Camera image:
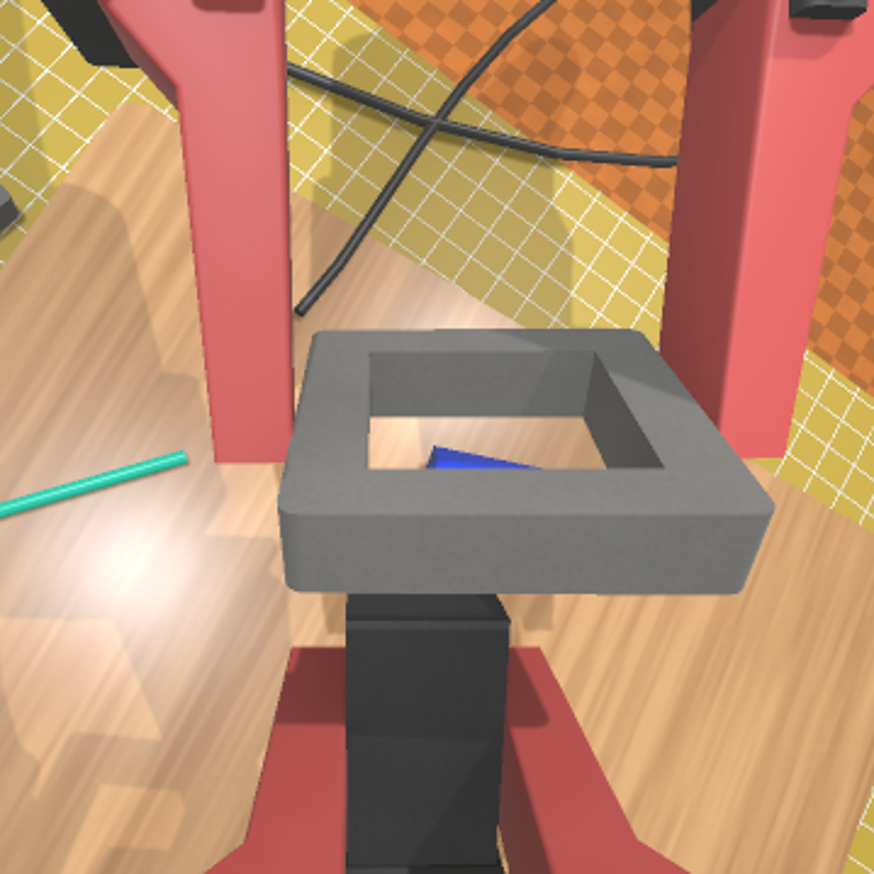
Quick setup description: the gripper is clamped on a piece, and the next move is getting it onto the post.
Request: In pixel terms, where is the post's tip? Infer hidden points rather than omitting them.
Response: (421, 592)
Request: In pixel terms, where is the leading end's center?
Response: (488, 473)
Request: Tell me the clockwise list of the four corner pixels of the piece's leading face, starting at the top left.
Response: (317, 392), (625, 392), (751, 597), (282, 594)
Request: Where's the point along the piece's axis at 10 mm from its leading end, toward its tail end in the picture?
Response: (495, 403)
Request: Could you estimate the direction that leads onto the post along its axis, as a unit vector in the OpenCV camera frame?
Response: [0.00, 0.96, 0.27]
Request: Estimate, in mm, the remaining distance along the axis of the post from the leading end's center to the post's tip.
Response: 18.4 mm
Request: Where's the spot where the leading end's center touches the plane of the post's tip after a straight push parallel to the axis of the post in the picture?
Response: (481, 604)
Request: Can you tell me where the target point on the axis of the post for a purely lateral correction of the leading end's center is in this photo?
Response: (424, 466)
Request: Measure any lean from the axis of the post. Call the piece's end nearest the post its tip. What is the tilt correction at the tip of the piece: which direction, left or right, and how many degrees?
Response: Right, 2°
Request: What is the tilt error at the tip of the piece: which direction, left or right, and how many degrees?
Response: Left, 2°
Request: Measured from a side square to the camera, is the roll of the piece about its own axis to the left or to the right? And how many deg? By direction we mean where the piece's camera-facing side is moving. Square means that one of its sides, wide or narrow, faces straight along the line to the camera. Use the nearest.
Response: 10 deg right
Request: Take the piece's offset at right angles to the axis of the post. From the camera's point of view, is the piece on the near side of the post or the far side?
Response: The near side.
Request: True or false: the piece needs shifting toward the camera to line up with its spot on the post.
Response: False
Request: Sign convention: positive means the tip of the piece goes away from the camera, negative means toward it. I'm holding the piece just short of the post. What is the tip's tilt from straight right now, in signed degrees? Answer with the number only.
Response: 21
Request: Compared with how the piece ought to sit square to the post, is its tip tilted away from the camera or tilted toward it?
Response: Away from the camera
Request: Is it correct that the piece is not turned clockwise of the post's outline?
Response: No
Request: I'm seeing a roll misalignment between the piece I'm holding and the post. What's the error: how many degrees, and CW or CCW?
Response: 2° CW
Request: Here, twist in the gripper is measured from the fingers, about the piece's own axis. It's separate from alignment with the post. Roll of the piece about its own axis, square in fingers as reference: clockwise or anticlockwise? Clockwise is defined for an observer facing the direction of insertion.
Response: clockwise
